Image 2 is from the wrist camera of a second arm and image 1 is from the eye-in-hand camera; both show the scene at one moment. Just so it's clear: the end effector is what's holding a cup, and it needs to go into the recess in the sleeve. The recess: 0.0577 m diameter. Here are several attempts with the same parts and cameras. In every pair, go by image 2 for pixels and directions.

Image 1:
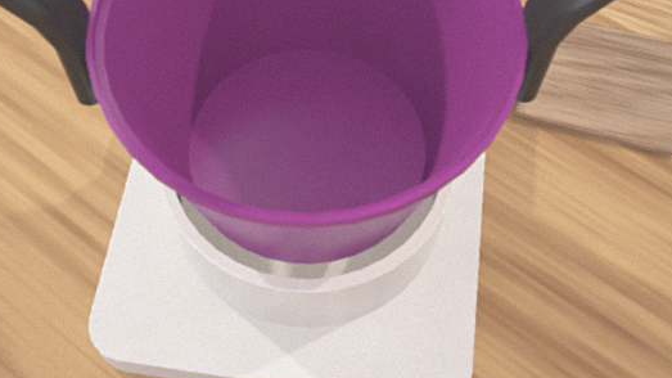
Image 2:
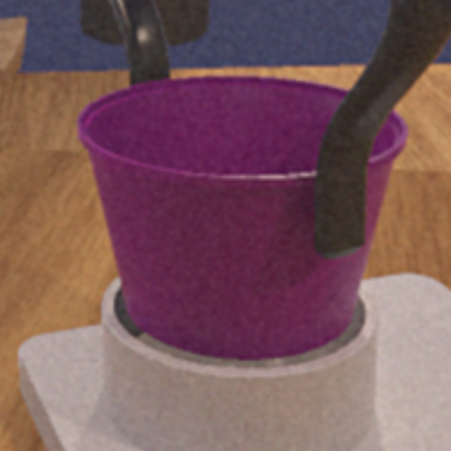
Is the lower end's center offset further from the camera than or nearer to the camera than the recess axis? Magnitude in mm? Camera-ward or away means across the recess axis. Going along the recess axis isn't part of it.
0.0 mm
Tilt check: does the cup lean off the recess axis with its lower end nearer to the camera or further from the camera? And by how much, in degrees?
0 deg
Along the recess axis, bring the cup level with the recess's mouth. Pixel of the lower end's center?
x=238, y=303
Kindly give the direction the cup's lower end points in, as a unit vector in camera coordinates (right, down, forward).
[0.02, 0.98, 0.19]

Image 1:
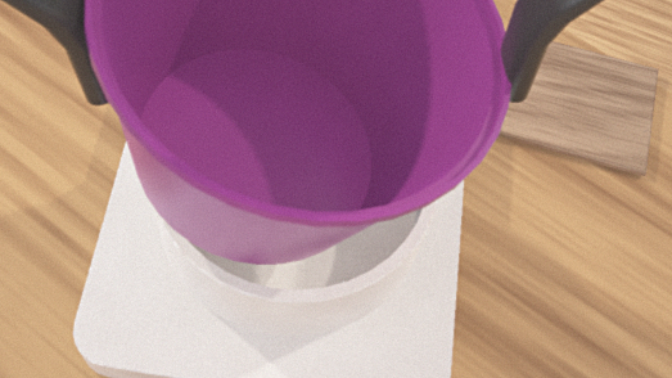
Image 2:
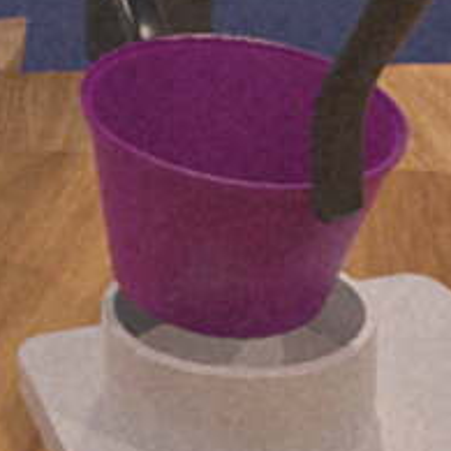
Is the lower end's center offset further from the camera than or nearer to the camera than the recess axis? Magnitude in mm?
7.0 mm further
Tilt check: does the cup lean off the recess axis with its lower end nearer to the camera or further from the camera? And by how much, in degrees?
9 deg further
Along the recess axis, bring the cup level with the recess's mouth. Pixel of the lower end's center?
x=219, y=288
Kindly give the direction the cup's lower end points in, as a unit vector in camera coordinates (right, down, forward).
[-0.08, 0.93, 0.35]

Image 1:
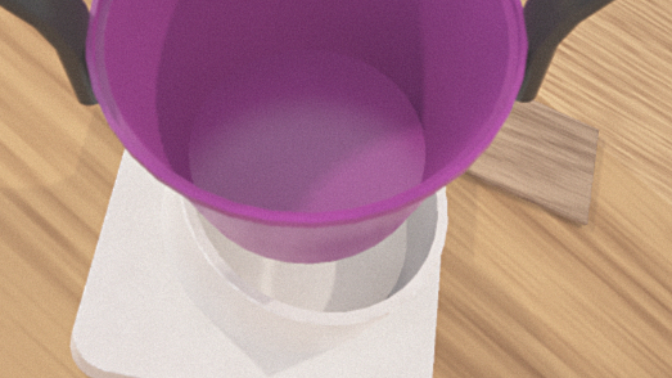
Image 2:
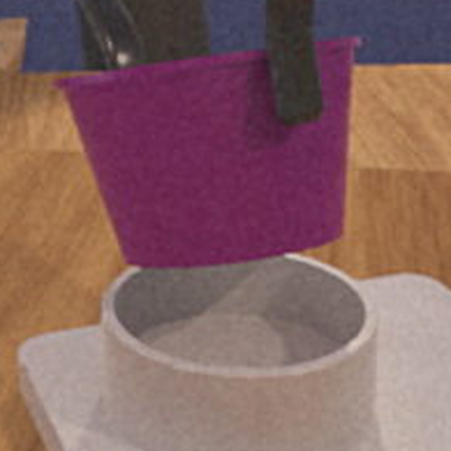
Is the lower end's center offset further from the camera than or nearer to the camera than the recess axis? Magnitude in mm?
6.9 mm further
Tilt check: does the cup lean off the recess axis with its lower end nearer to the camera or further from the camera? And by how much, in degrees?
16 deg nearer
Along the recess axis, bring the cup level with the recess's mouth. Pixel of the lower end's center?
x=232, y=289
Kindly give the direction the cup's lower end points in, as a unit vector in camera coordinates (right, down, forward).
[0.14, 0.99, -0.09]

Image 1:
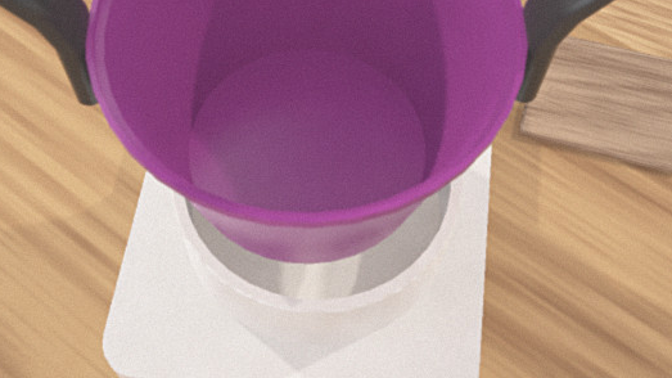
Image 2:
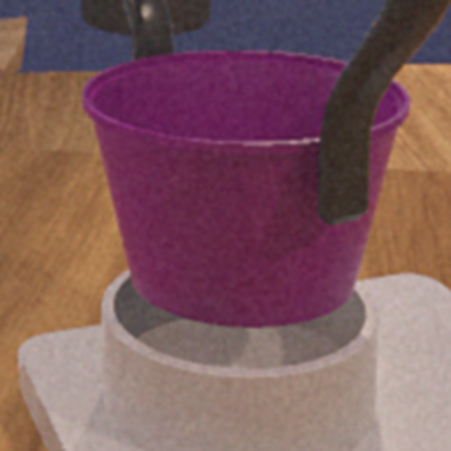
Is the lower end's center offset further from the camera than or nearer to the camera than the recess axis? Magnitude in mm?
3.0 mm further
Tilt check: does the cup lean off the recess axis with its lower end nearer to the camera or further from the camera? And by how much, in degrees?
0 deg
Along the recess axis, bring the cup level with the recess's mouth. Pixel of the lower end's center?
x=241, y=297
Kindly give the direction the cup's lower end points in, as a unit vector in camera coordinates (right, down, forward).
[0.02, 0.98, 0.19]

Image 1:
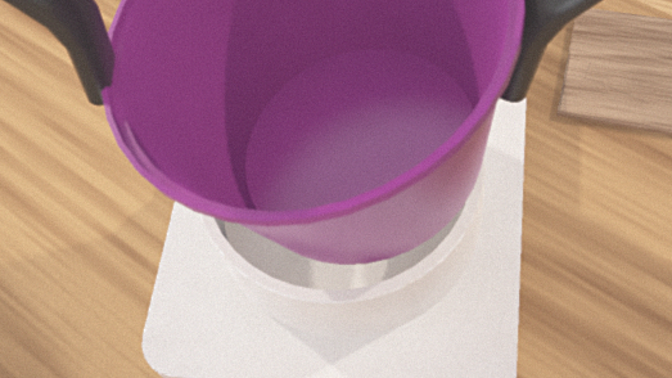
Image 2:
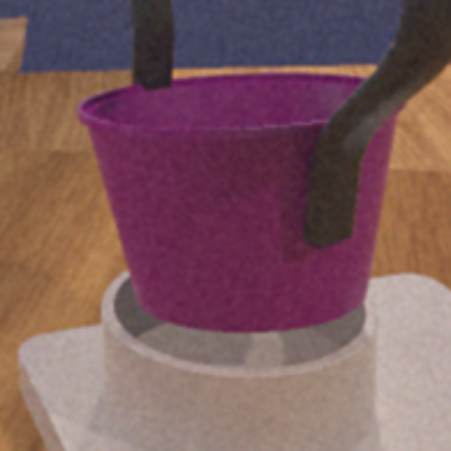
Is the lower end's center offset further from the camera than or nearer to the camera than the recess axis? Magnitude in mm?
4.5 mm nearer
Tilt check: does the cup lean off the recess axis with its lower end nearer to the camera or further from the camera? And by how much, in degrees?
7 deg nearer
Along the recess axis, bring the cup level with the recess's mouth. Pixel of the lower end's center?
x=250, y=313
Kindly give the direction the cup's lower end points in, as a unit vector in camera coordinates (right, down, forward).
[0.07, 1.00, 0.06]

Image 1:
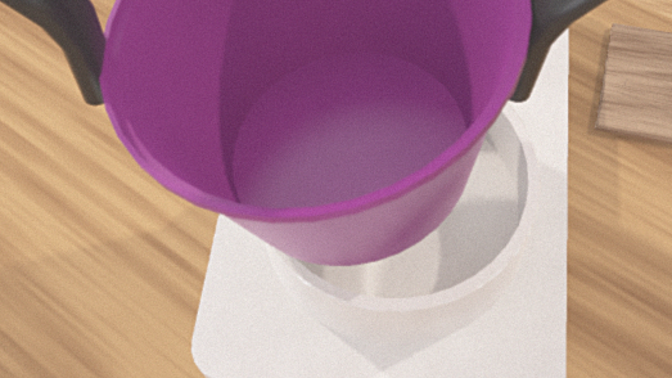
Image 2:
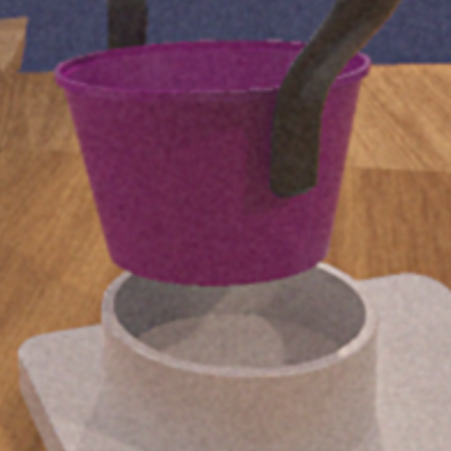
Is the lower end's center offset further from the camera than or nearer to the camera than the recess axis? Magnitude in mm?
8.0 mm further
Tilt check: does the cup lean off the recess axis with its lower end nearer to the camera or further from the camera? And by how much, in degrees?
6 deg nearer
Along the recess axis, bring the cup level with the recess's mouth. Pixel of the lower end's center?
x=217, y=286
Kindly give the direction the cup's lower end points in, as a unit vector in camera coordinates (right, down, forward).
[0.05, 0.99, 0.09]
